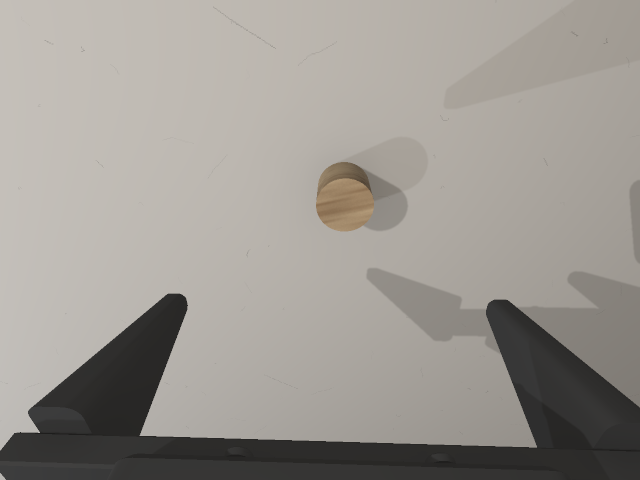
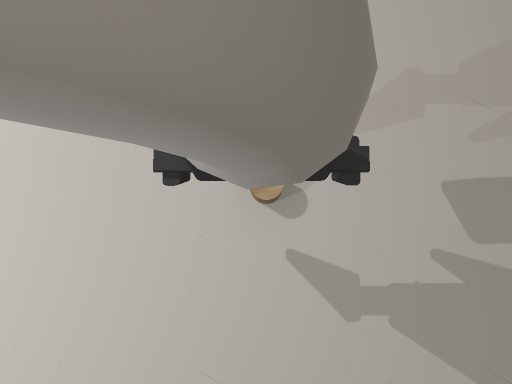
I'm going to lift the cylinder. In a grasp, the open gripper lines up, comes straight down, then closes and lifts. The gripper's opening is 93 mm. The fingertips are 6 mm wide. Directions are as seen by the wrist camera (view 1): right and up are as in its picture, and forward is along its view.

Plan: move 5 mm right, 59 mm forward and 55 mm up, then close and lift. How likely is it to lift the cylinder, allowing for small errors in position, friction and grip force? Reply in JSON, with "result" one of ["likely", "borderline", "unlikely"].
{"result": "borderline"}

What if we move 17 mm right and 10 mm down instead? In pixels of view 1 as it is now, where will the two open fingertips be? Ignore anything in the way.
(239, 334) and (540, 340)

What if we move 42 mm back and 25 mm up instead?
(106, 210) and (592, 216)
